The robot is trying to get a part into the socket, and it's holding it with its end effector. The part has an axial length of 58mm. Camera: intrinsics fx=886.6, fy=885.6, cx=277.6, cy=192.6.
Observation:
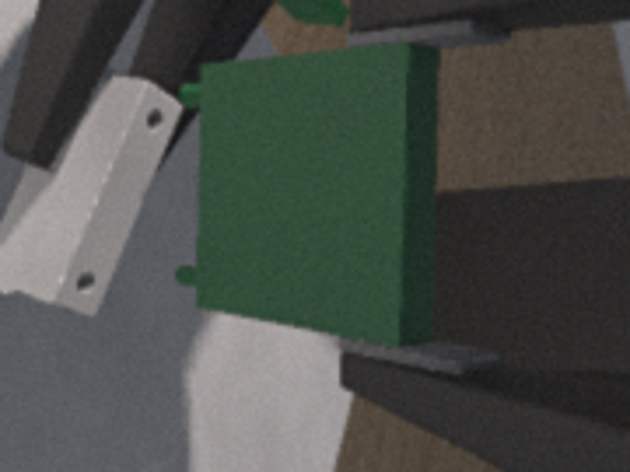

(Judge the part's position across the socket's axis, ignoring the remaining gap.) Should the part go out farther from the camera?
No
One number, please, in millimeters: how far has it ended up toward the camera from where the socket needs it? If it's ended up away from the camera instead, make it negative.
-5.7 mm
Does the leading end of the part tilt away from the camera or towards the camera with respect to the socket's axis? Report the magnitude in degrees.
away, 9 degrees
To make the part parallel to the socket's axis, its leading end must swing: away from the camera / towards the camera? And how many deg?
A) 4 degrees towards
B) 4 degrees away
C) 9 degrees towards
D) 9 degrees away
C
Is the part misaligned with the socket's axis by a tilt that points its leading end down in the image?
yes
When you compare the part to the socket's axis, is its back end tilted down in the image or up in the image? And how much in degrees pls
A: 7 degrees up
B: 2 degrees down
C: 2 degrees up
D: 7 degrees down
A
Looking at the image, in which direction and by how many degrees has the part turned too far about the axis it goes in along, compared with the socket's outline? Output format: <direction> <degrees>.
counterclockwise 22
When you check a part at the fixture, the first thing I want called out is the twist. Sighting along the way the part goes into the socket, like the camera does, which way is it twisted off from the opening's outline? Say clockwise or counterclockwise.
counterclockwise
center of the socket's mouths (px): [121, 200]
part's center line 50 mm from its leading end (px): [381, 193]
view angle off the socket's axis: 43 degrees
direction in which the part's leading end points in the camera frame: [-0.70, -0.03, 0.72]
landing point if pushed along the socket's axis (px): [148, 177]
